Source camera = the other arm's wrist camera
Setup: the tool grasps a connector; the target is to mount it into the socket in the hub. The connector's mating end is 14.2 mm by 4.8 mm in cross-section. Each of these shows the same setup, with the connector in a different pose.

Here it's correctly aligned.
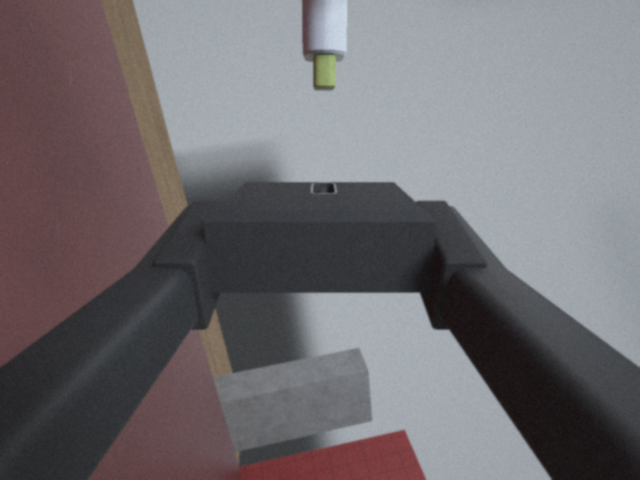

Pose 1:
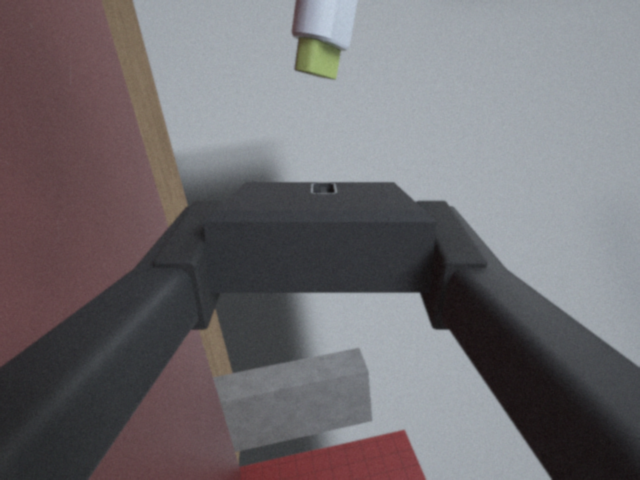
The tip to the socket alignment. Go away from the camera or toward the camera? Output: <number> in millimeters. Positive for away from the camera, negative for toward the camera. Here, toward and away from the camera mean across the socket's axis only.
2.5
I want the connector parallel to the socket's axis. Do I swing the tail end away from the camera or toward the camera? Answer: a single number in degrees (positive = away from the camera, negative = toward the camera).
3
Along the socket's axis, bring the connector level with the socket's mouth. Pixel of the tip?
(316, 189)

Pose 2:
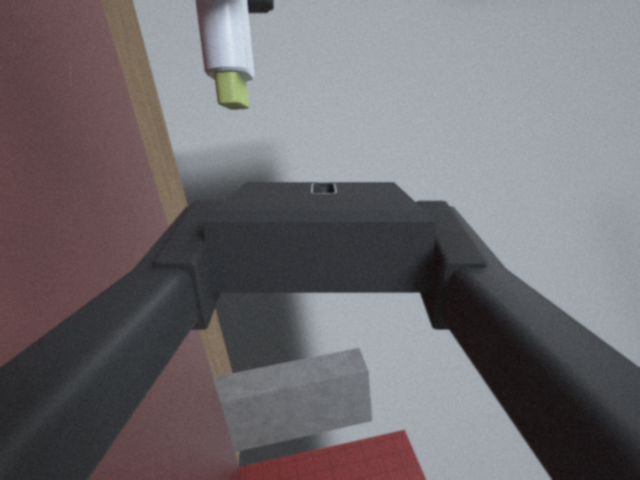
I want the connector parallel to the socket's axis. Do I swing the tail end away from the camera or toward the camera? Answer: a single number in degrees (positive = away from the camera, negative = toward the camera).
-5
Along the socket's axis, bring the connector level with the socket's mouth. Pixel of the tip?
(239, 188)

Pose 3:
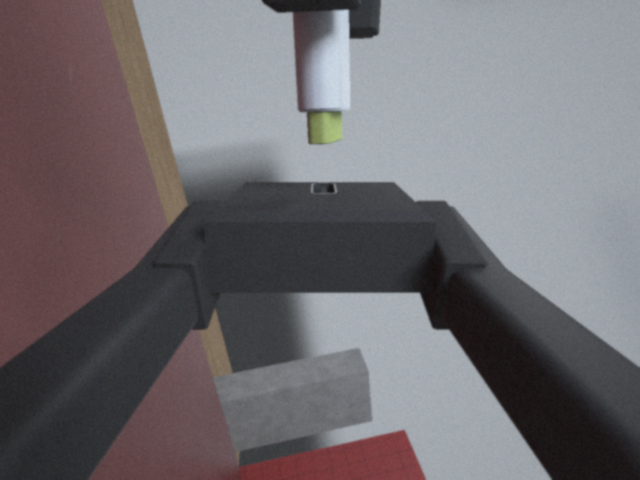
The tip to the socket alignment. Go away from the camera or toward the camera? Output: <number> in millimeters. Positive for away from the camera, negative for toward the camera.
6.6
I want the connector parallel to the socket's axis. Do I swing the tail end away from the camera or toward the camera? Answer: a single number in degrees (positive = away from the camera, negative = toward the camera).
0
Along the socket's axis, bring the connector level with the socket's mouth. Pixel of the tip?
(325, 193)

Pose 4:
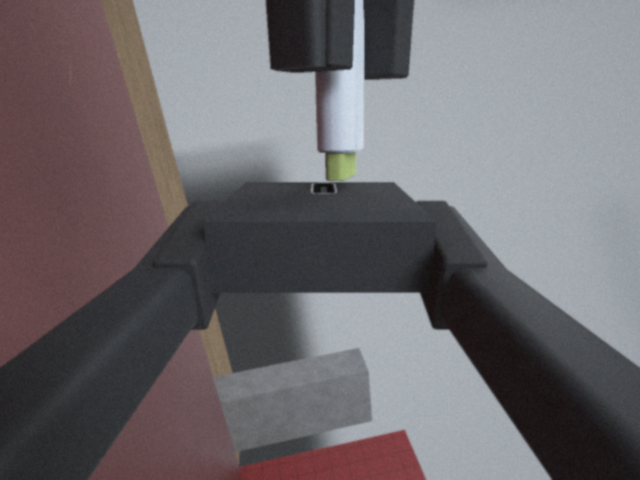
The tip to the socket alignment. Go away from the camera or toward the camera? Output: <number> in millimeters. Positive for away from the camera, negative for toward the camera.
-1.4
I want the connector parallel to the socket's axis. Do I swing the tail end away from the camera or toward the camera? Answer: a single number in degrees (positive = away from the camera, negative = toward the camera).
-2
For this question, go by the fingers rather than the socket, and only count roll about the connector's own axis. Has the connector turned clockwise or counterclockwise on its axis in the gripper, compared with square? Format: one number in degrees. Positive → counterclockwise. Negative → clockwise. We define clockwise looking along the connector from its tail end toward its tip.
22
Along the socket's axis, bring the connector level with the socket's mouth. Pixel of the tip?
(341, 187)

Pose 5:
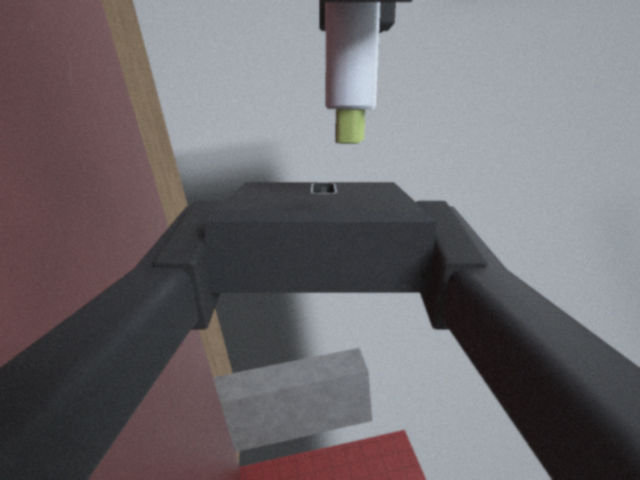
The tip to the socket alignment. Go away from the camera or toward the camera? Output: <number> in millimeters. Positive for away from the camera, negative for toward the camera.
11.4
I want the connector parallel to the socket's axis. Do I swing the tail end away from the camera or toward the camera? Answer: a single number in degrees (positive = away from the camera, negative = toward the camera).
0
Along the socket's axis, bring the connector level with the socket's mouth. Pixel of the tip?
(349, 197)

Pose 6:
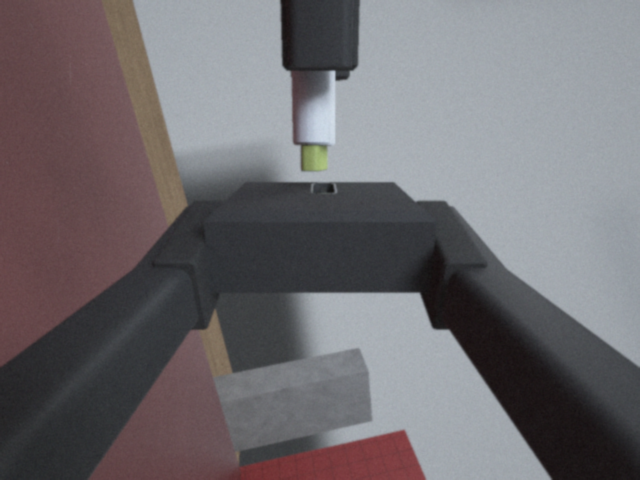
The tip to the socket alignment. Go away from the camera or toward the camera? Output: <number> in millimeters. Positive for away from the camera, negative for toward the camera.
-7.5
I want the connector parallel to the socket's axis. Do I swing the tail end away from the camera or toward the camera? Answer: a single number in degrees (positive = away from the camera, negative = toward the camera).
-5
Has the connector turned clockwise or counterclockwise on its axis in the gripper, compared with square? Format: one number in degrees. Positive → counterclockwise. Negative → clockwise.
-11
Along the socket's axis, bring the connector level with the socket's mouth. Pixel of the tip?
(314, 183)

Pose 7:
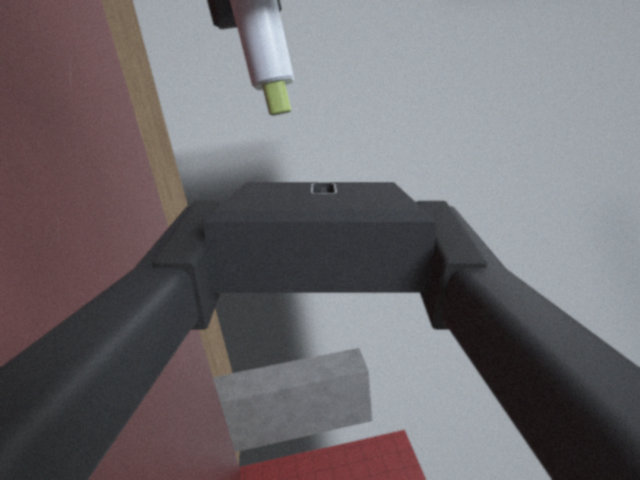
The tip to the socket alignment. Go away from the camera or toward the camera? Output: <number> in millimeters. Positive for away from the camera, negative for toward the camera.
-0.8
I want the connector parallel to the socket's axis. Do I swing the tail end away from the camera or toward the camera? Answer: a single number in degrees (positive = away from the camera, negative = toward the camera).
-1
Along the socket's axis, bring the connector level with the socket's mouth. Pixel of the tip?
(283, 187)
